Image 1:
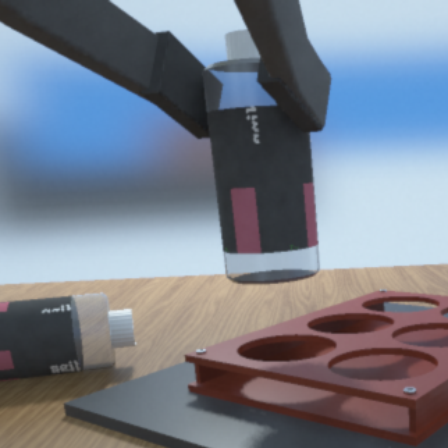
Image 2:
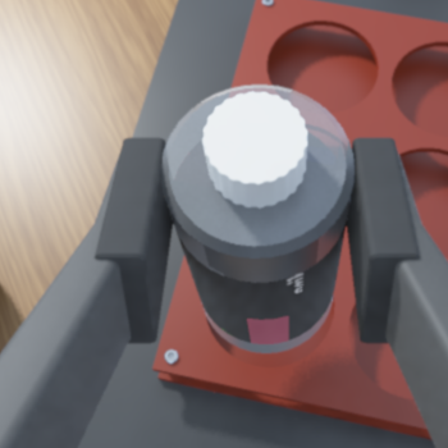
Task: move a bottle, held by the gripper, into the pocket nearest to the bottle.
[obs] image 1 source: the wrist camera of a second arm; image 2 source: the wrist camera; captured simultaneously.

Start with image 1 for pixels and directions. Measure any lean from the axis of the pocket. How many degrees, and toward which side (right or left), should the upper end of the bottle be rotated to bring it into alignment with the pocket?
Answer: 2° to the right
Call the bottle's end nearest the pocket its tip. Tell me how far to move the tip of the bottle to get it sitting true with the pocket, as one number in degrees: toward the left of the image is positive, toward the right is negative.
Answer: 2°
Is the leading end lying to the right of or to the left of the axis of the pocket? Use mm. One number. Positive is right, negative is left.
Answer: -4
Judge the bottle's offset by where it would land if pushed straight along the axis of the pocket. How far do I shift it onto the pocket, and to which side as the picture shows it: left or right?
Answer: 4 mm to the right
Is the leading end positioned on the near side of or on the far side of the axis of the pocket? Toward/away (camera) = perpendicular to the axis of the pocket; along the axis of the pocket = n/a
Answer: Near side
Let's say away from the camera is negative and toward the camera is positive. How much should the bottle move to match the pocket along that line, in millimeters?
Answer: -5 mm
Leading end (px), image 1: [273, 276]
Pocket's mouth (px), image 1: [287, 347]
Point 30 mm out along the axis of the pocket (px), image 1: [283, 285]
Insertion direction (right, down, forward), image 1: [0.04, 0.96, 0.26]
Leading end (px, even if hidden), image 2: [267, 289]
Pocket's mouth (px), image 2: [269, 302]
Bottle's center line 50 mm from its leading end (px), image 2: [262, 231]
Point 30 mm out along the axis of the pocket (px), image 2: [269, 275]
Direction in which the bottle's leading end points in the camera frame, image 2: [0.02, 0.42, 0.91]
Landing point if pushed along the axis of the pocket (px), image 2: [267, 319]
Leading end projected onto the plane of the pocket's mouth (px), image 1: [278, 350]
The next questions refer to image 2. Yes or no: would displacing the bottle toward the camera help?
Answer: No
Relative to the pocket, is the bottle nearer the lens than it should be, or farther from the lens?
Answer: Nearer
